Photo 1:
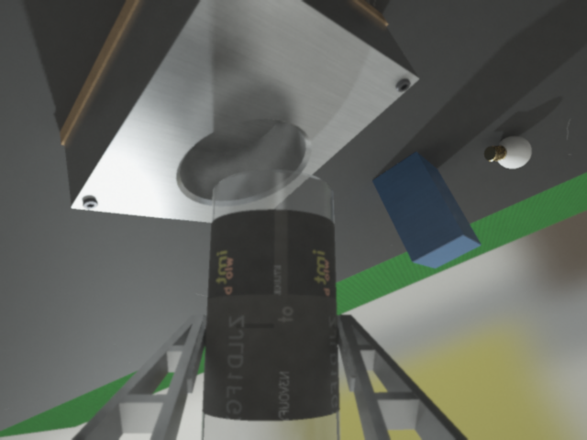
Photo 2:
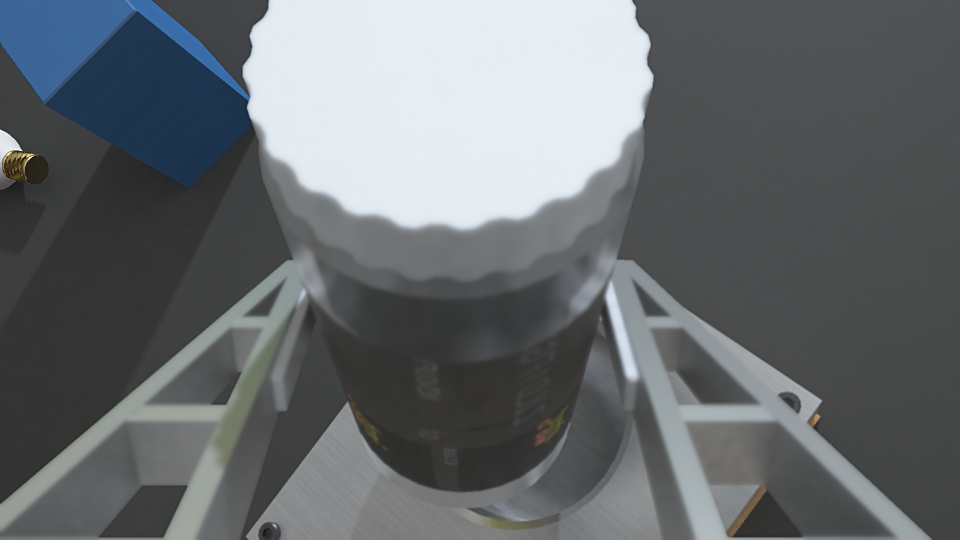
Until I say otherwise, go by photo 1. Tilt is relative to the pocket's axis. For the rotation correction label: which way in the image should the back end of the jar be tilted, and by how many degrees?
Right, 19°
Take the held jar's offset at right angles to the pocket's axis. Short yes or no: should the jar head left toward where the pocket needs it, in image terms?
Yes
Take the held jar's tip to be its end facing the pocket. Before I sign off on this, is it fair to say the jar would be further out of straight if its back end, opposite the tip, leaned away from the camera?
Yes
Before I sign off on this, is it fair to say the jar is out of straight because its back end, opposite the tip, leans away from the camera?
Yes
